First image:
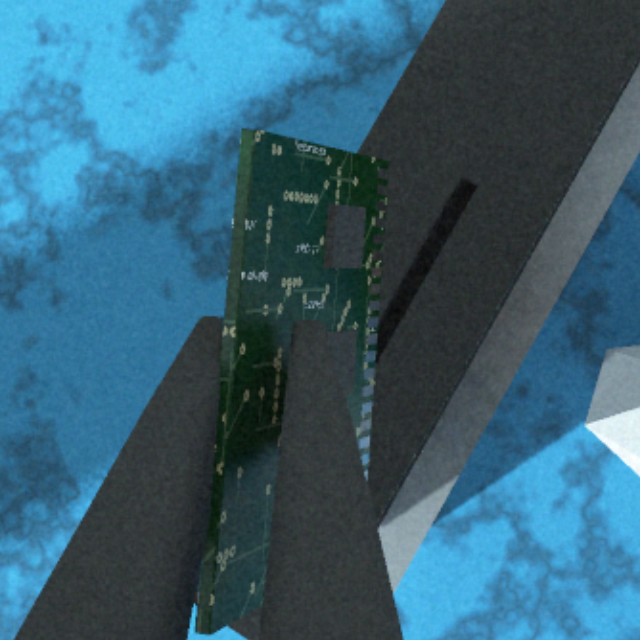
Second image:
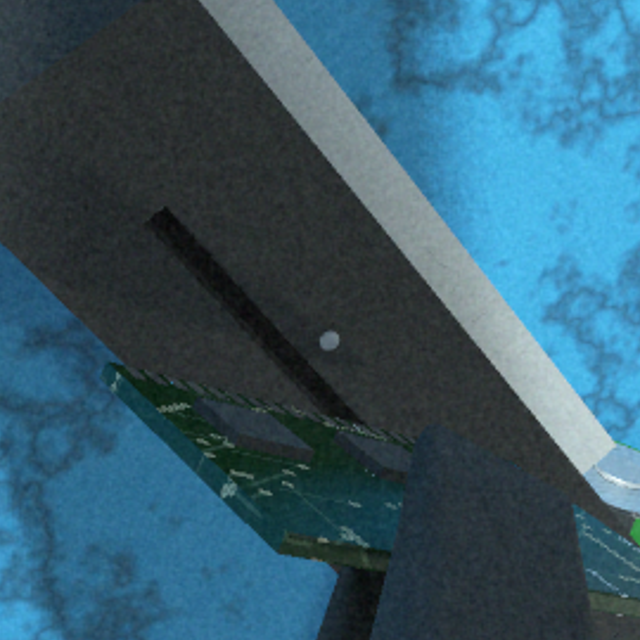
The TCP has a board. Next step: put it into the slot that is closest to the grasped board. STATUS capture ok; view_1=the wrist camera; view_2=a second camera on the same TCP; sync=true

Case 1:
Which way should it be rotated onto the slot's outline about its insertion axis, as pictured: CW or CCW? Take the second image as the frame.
CW
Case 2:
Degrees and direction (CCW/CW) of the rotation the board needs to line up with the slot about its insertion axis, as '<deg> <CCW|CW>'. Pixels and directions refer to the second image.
27 CW
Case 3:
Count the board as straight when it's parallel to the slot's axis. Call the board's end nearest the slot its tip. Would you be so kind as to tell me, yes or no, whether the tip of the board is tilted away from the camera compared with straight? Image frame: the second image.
Yes
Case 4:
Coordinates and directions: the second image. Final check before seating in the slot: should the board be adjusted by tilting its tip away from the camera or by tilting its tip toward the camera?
It should be adjusted by tilting its tip 5° toward the camera.
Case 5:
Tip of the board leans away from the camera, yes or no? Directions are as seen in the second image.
Yes
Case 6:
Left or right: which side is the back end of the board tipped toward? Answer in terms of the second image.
Right
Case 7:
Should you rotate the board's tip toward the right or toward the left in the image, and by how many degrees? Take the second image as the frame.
Toward the right, 11°
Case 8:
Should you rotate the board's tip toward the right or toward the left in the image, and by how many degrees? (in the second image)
Toward the right, 11°
